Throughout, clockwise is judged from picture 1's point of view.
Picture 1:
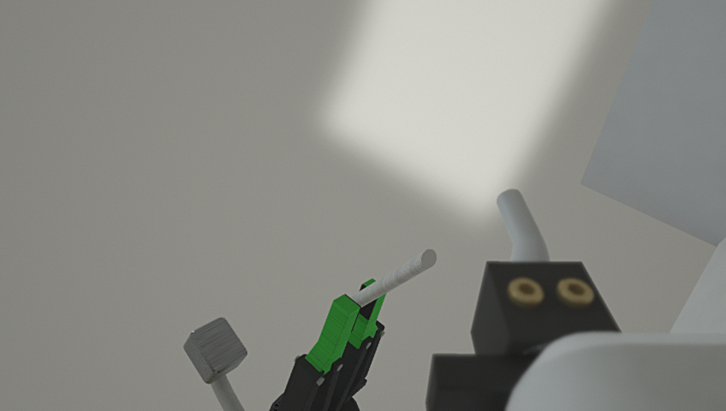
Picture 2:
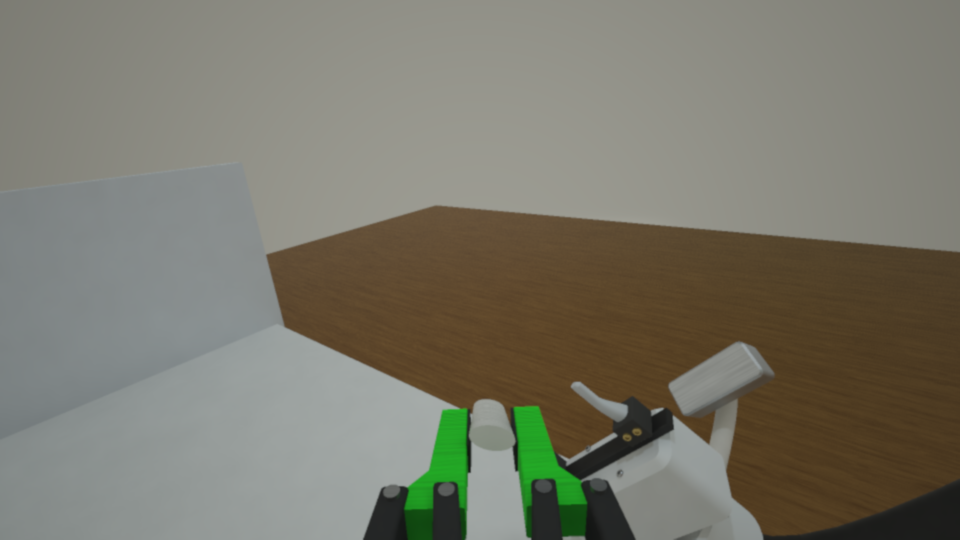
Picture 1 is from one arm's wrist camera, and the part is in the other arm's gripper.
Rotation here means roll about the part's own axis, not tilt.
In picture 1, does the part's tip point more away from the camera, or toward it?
Toward
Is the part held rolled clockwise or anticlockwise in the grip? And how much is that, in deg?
Anticlockwise, 10.0°
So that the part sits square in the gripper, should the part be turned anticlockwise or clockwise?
Clockwise
